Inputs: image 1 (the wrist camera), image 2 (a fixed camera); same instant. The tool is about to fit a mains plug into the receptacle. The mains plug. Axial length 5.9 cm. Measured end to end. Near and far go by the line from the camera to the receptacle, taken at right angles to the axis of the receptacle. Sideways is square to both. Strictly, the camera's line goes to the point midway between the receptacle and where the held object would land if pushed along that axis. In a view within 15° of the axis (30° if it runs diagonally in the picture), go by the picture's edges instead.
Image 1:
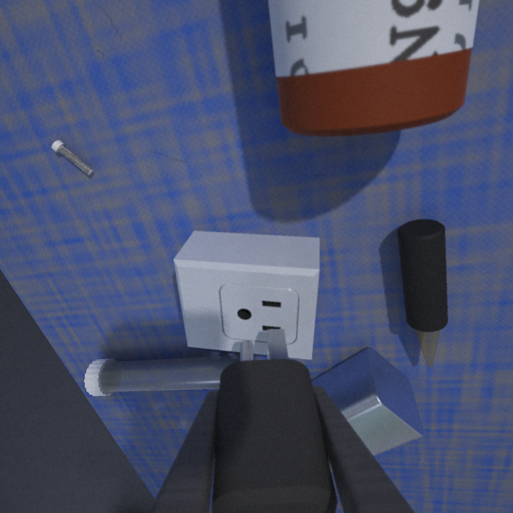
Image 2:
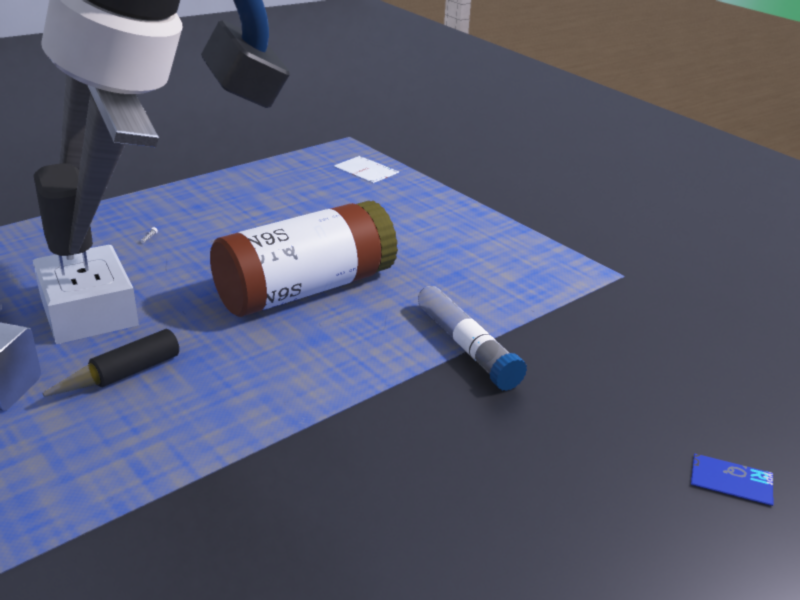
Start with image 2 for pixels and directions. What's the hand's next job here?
Swing the mains plug's rear end 11° farther from the camera, pivoting on its tip. Shift the mains plug 5 mm right and 3 mm farther from the camera. Then slide it straight in.
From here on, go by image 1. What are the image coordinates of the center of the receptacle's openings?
[258, 315]
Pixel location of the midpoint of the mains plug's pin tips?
[261, 343]
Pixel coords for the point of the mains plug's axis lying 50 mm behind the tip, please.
[272, 483]
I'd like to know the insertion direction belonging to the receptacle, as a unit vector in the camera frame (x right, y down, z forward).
[0.16, -0.50, 0.85]
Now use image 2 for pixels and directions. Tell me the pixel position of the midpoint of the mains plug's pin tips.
[72, 264]
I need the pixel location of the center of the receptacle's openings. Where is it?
[84, 275]
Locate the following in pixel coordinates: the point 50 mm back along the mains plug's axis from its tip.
[61, 191]
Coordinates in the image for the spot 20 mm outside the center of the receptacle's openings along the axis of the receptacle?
[78, 244]
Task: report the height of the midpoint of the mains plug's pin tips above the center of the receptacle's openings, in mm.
10 mm
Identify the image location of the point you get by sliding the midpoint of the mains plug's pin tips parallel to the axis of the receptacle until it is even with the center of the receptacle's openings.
[75, 279]
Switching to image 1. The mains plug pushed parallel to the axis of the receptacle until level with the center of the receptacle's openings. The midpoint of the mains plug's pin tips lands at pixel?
[265, 326]
